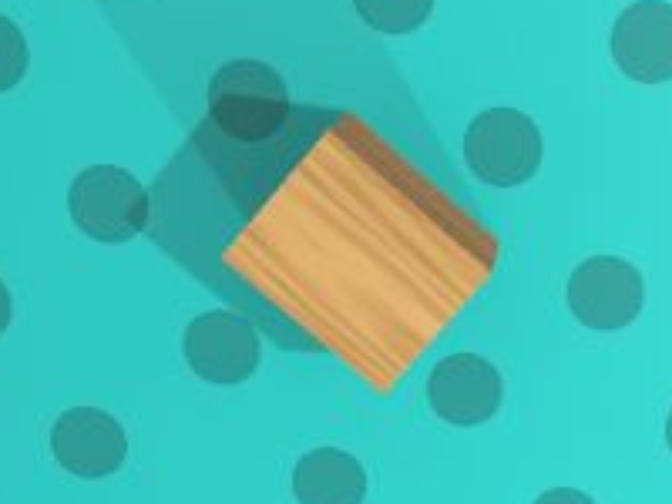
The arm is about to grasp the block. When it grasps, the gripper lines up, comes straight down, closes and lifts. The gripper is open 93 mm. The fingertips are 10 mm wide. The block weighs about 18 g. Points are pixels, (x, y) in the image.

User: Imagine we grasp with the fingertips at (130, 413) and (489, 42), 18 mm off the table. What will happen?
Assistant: It's held firmly, and lifts cleanly.
